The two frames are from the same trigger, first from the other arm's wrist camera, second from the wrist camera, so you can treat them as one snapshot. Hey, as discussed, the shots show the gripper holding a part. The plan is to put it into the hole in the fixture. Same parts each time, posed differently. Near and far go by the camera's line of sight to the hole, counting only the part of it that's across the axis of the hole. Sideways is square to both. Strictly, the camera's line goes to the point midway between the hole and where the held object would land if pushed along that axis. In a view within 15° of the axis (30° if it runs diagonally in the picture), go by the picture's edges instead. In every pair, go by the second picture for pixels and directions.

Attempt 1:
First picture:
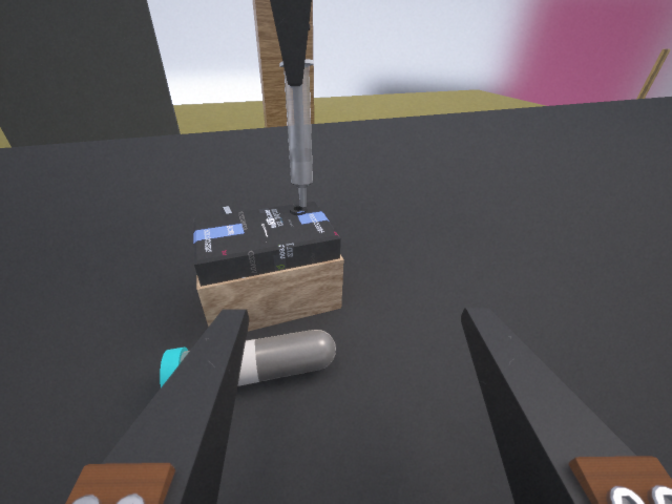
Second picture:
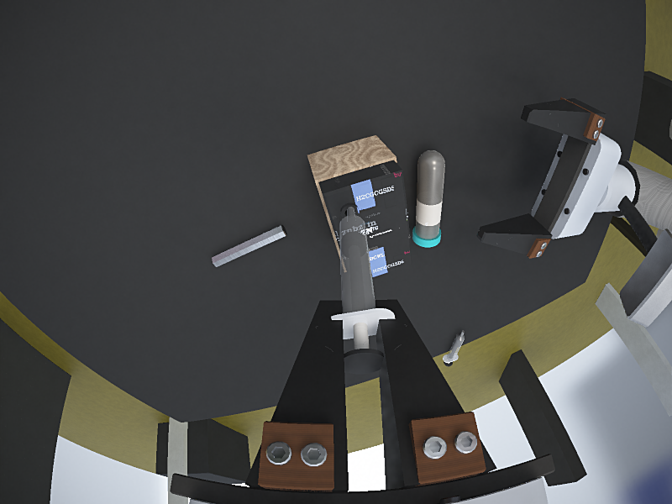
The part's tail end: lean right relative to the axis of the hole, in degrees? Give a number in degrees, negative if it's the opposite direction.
-10

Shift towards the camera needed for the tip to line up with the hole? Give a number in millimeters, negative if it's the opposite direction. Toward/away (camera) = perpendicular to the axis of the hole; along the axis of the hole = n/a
-3

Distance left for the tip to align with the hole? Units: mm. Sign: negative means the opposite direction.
+1

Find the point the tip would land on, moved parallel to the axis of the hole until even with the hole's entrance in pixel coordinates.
(350, 208)

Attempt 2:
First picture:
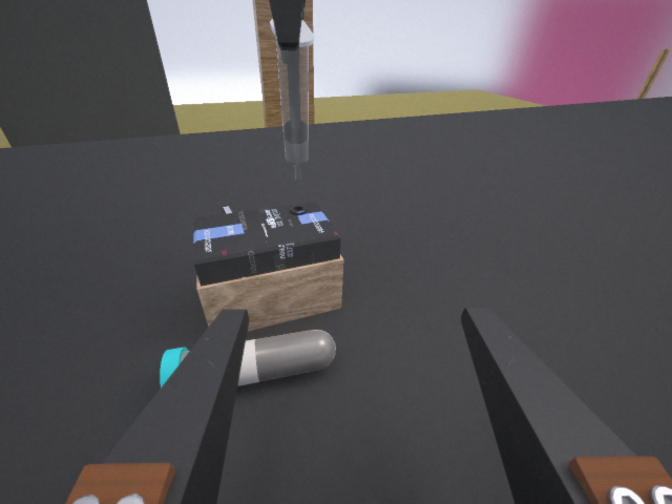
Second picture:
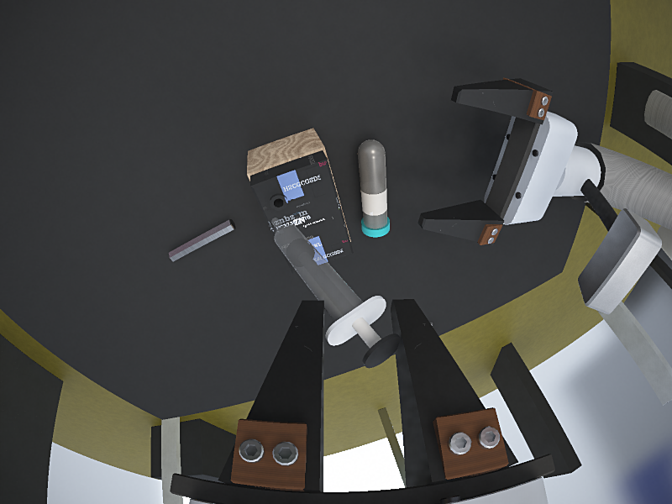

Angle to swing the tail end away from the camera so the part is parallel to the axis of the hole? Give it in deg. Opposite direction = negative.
0

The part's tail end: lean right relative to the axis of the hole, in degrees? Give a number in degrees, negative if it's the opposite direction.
+18

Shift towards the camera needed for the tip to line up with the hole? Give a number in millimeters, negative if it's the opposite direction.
-1

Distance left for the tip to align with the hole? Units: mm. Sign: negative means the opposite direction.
-3

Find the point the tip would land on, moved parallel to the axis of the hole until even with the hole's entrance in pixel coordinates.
(272, 203)

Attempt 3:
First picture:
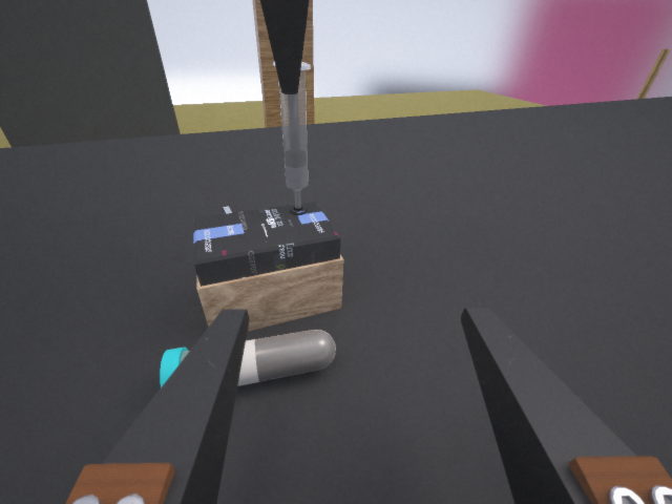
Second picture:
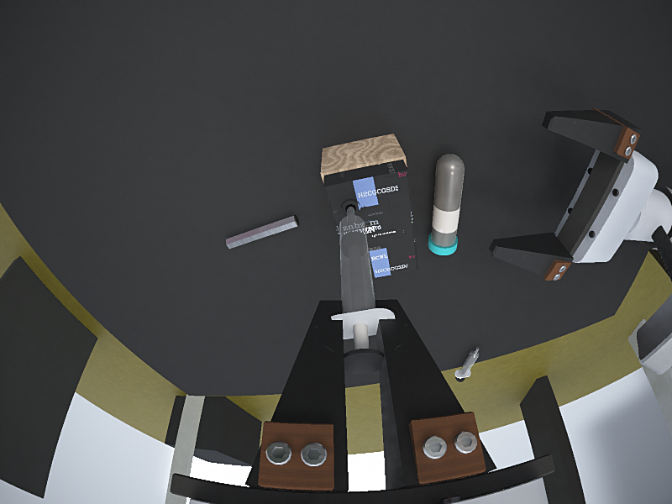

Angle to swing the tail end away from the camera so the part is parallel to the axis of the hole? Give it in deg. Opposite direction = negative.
0

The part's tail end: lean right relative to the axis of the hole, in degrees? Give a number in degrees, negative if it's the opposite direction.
0

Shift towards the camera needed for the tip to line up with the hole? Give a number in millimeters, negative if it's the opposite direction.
0

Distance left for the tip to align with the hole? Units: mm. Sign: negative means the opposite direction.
0

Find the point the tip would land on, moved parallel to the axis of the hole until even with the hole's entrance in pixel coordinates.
(350, 208)

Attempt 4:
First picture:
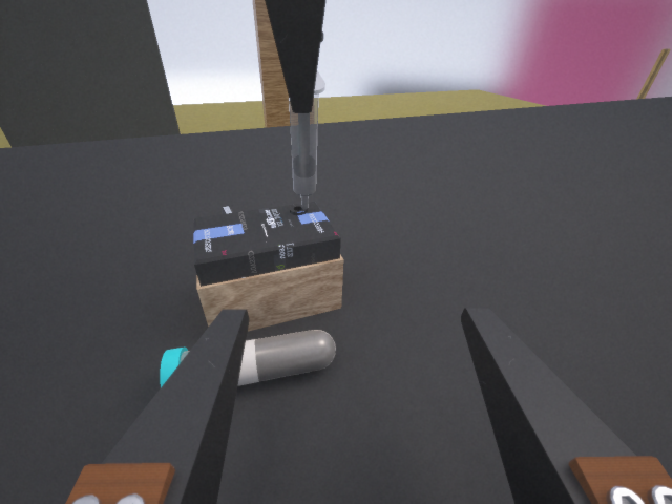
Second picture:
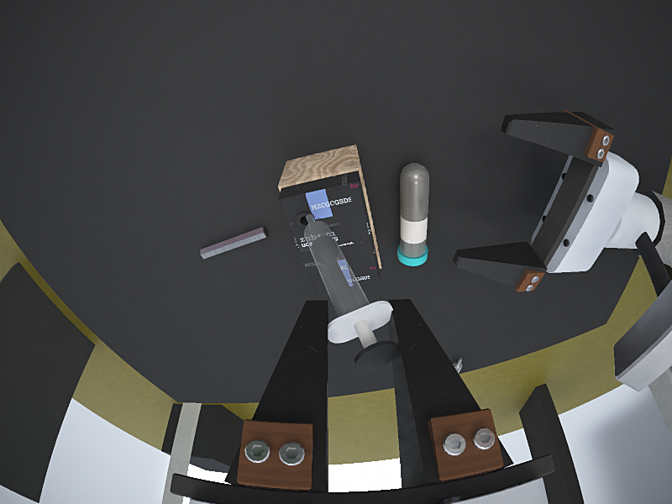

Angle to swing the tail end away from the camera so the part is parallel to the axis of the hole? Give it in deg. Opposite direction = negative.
+4

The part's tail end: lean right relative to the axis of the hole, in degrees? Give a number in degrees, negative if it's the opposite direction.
+17

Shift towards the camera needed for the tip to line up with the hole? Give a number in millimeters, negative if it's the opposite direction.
-4

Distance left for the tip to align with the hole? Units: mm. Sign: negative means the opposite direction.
+2

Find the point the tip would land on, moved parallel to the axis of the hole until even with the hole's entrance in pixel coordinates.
(309, 214)

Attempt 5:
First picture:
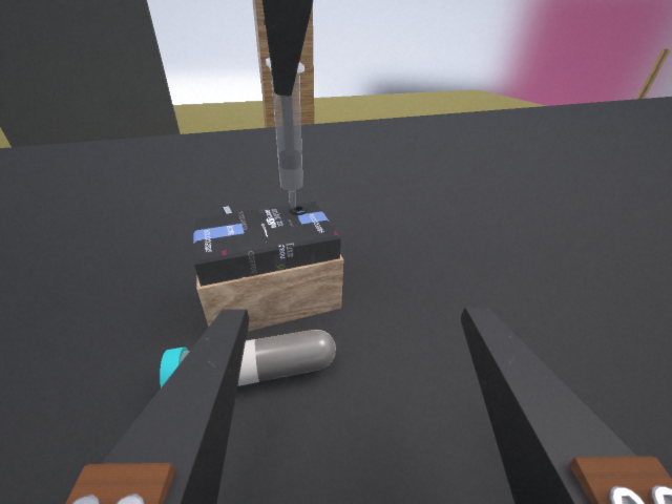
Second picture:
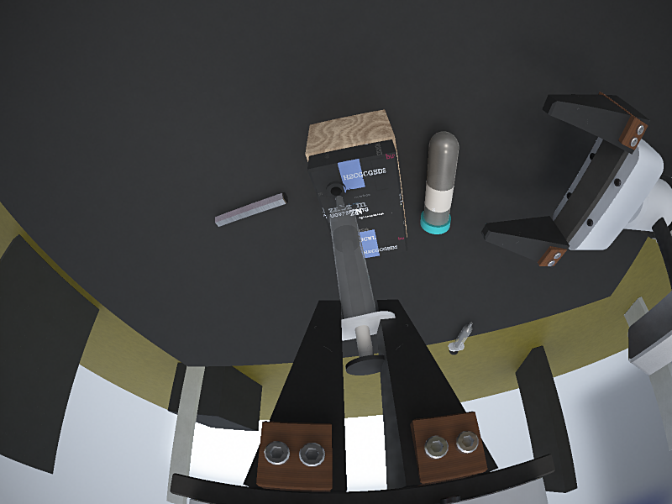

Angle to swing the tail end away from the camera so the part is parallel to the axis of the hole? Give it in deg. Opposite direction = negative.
0

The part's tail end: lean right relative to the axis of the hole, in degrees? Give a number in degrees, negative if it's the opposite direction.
+5

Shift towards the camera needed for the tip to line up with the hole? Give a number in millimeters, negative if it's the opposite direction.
+3

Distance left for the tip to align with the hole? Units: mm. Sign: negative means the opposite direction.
+1

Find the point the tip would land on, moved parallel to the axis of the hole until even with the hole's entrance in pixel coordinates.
(339, 195)
